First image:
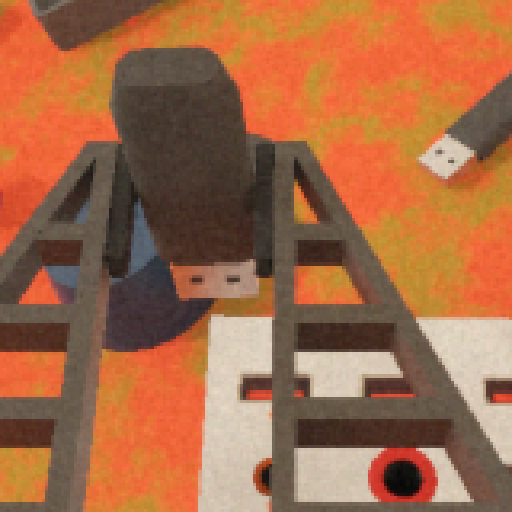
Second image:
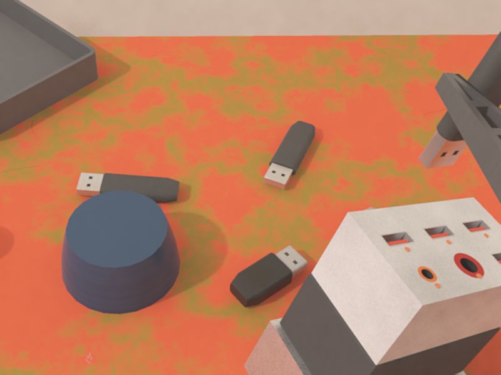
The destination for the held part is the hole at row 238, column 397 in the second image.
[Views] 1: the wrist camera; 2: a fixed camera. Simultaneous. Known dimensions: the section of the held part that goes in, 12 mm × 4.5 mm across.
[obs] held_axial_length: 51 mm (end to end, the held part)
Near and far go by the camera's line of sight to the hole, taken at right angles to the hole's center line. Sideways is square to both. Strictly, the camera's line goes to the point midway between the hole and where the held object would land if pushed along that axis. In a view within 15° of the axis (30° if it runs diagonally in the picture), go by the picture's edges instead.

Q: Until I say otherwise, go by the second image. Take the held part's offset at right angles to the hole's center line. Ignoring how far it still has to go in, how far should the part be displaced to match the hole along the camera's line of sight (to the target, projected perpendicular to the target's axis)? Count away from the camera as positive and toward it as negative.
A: +7.2 mm
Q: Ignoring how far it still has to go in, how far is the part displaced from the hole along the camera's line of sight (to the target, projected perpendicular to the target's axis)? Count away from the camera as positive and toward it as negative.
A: -7.2 mm
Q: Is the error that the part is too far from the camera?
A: No
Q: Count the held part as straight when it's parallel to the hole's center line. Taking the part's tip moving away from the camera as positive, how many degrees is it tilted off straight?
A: 5°
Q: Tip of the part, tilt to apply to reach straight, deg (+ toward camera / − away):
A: 5°
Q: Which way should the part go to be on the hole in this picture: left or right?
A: right
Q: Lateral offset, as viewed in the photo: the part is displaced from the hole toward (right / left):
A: Left
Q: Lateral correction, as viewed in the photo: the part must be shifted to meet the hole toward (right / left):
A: Right
